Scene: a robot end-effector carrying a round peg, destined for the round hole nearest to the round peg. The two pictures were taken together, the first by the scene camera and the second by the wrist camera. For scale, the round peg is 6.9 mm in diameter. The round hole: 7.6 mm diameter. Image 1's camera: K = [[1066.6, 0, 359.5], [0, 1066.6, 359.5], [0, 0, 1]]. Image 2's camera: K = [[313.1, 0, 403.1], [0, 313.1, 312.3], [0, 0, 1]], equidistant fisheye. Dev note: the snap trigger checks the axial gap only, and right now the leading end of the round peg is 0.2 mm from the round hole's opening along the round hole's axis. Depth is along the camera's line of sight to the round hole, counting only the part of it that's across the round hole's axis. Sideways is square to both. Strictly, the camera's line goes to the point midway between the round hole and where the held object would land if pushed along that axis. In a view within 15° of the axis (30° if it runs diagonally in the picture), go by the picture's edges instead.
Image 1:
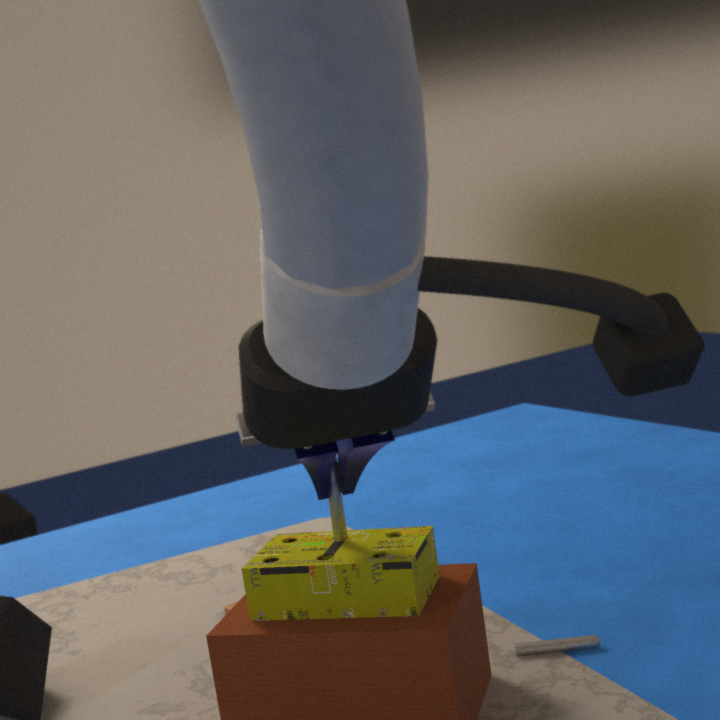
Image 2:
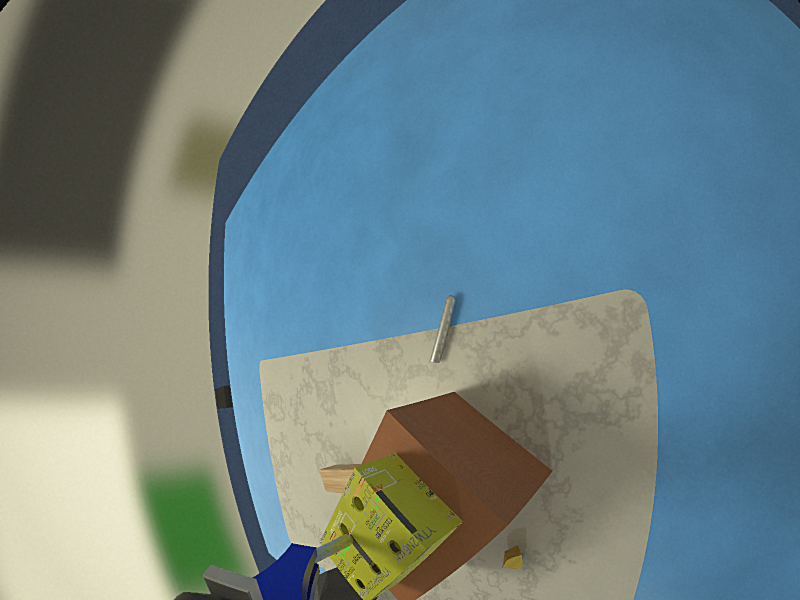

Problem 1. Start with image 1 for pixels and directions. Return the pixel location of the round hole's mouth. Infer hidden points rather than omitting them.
(341, 537)
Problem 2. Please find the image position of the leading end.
(341, 541)
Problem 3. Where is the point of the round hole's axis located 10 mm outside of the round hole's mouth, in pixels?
(338, 518)
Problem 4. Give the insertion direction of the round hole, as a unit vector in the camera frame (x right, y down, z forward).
[0.14, 0.98, 0.15]
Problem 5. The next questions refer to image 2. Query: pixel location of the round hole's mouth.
(343, 529)
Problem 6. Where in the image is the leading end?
(351, 537)
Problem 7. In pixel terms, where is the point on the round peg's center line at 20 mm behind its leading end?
(321, 553)
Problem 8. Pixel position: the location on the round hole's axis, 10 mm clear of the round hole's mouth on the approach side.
(328, 536)
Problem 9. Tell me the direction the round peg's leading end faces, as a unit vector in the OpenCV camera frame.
[0.64, 0.03, 0.77]
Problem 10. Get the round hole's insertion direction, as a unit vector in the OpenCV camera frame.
[0.68, 0.03, 0.73]
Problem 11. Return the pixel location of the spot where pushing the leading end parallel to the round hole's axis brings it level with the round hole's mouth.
(351, 537)
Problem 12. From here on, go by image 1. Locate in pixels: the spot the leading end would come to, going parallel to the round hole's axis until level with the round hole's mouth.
(341, 541)
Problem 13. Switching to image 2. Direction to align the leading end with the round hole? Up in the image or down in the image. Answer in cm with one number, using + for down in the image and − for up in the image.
-0.59
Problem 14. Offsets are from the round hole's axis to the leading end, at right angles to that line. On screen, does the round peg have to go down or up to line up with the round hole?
Up
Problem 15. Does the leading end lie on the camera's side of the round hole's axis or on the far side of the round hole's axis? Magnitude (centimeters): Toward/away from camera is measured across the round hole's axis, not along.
camera's side, 0.38 cm
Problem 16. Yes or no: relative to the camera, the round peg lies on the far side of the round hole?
No
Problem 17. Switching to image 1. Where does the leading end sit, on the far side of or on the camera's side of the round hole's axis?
camera's side
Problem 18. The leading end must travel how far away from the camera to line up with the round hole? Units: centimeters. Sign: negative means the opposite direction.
+0.70
